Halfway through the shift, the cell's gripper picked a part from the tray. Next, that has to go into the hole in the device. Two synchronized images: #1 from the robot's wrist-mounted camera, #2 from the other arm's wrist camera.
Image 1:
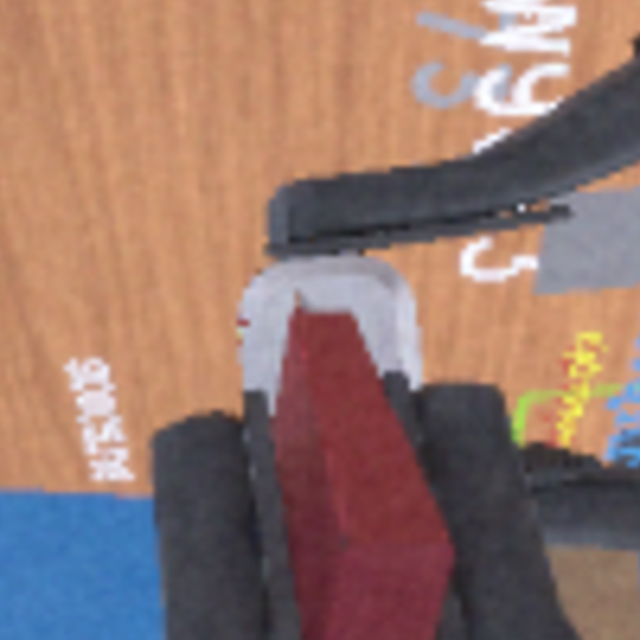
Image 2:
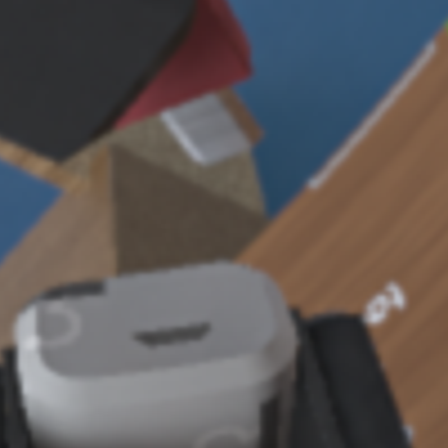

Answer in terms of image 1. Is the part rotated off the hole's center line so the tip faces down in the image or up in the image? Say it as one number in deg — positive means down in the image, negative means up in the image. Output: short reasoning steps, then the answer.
Tip at (297, 321)
30 mm back along its center line: (355, 558)
If it were straight, that would be at (309, 351)
The difference has a component of 215.9 px down in the image
At about 16.32 px/mm, that's 215.9 / 16.32 = 13.2 mm
Its tail end leans asin(13.2 / 30) = 26° that way, so its tip points up in the image
So: -26
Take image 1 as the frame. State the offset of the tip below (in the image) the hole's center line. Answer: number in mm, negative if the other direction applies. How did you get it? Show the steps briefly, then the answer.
Tip at (297, 321), hole at (360, 368)
Gap along the axis ≈ 15.4 mm
Pushed straight in, it lands at (294, 311)
Its miss has a component of 58.4 px up in the image
Scale that way ≈ 11.08 px/mm
Offset = 58.4 / 11.08 = 5.3 mm
So: -5.3
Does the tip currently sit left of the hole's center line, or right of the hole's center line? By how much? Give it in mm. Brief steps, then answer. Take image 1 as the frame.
Tip at (297, 321), hole at (360, 368)
Gap along the axis ≈ 15.4 mm
Pushed straight in, it lands at (294, 311)
Its miss has a component of 65.6 px left
Scale that way ≈ 11.75 px/mm
Offset = 65.6 / 11.75 = 5.6 mm
So: left, 5.6 mm
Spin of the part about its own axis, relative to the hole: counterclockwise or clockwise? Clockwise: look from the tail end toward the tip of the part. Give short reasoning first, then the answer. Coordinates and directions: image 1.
Across its tip, its midline runs from (290, 321) to (305, 322)
Matched to the hole, that would run from (290, 322) to (305, 320)
So it's rolled about 12° clockwise
So: clockwise
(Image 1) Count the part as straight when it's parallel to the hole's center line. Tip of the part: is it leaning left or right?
Left.
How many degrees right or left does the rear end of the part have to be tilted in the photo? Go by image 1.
5° left.
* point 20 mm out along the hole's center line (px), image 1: (377, 391)
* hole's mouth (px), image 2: (174, 335)
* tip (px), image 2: (230, 152)
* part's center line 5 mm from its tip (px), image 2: (201, 113)
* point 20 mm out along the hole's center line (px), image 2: (167, 156)
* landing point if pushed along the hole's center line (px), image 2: (229, 284)
